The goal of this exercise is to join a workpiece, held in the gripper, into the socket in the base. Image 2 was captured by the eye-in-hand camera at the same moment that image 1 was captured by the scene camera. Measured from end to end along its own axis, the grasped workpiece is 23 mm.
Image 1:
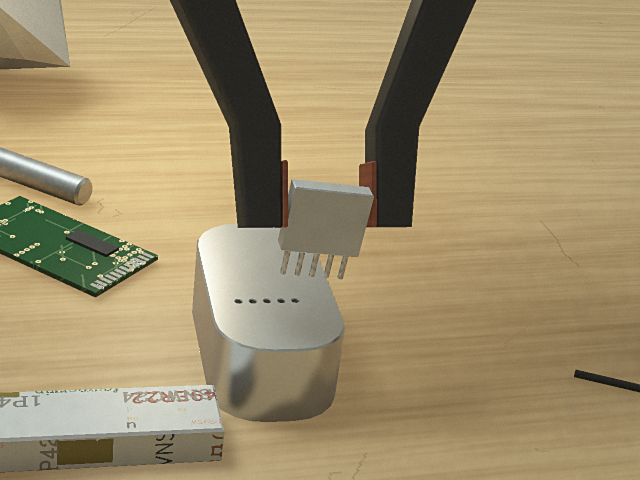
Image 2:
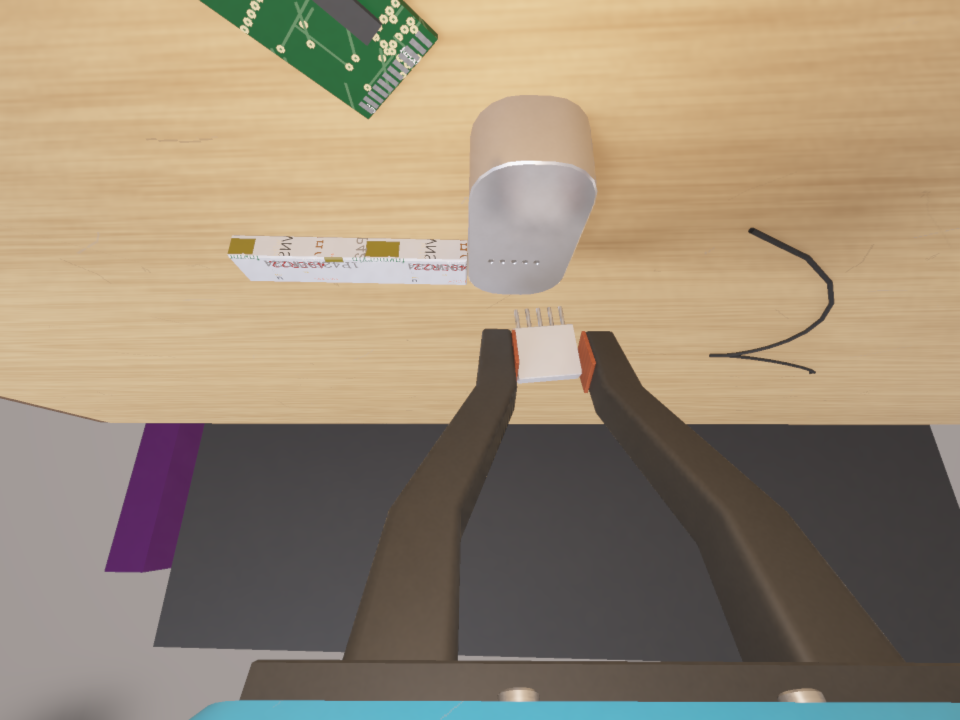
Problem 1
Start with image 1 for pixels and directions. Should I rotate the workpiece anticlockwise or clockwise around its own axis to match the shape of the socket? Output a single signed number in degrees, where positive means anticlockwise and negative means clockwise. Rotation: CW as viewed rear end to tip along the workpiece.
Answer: 0
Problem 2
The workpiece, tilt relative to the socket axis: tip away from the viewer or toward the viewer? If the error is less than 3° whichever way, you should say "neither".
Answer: neither
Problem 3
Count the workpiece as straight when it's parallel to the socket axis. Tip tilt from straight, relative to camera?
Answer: 2° toward the camera.
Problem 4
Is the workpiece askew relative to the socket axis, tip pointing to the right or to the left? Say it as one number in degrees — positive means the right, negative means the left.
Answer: -6
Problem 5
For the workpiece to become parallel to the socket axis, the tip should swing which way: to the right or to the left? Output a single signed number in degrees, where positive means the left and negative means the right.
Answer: -6
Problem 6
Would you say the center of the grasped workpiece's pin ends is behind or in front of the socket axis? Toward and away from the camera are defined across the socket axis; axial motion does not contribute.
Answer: In front
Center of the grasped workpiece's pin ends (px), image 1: (311, 275)
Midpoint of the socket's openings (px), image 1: (267, 300)
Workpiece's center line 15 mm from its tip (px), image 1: (325, 219)
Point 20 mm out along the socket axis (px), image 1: (274, 228)
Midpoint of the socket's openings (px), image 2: (513, 261)
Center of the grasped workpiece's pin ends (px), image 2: (537, 308)
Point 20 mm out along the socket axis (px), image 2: (515, 321)
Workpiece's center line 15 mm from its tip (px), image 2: (545, 353)
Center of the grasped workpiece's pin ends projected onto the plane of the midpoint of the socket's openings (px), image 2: (536, 275)
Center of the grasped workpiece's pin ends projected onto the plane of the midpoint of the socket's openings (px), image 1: (306, 317)
